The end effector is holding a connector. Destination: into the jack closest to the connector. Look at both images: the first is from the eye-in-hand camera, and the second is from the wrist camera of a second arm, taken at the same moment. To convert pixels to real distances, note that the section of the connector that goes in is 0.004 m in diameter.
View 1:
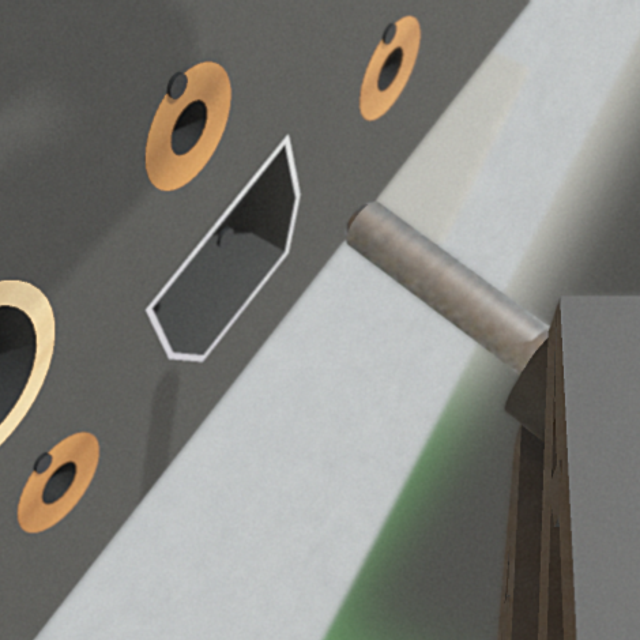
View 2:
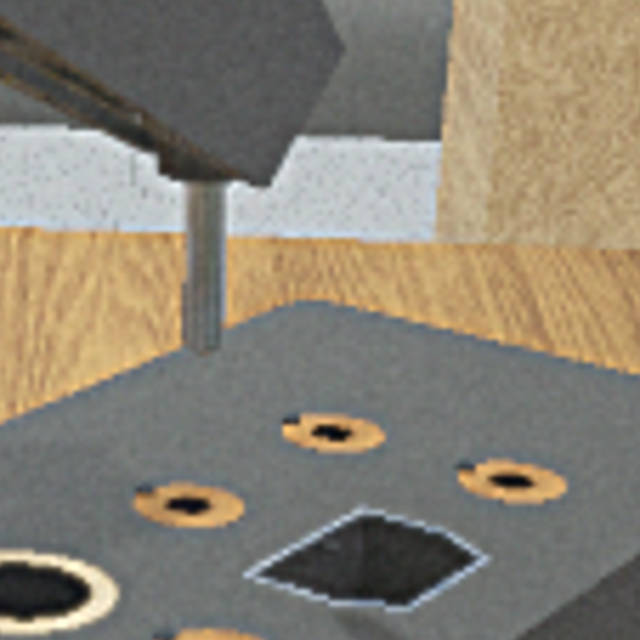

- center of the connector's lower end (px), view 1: (357, 219)
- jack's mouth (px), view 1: (188, 127)
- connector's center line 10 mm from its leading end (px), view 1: (459, 295)
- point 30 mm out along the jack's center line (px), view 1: (514, 304)
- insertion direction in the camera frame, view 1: [-0.80, -0.52, 0.31]
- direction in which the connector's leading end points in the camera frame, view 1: [-0.72, -0.62, 0.30]
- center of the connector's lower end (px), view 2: (203, 347)
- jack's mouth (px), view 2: (188, 505)
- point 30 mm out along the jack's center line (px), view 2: (205, 202)
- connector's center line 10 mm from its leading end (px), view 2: (204, 248)
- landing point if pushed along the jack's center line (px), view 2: (194, 506)
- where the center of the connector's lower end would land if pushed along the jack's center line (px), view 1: (191, 129)
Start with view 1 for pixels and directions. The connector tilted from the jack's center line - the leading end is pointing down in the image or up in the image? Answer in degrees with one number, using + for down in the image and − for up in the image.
-7.4
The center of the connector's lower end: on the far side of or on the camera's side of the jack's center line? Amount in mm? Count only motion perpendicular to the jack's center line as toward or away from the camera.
0.6 mm to the far side
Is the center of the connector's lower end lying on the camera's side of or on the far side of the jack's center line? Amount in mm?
0.6 mm to the far side
